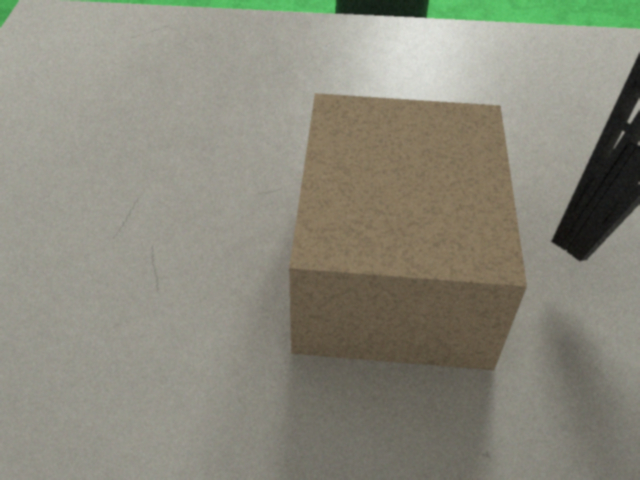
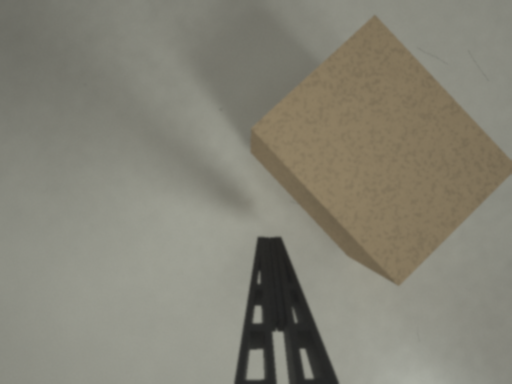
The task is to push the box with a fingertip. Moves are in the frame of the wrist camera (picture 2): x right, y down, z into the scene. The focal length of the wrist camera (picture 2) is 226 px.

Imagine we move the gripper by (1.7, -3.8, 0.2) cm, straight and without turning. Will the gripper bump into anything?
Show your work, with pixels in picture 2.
Path of the gripper's tip: (269, 242) to (303, 163)
Height above the table: 1.3 cm to 1.3 cm
After 2.2 cm, a finger hits the box at (298, 195).
Answer: Yes

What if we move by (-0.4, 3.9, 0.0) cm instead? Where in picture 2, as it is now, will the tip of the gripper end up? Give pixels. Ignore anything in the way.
(261, 322)
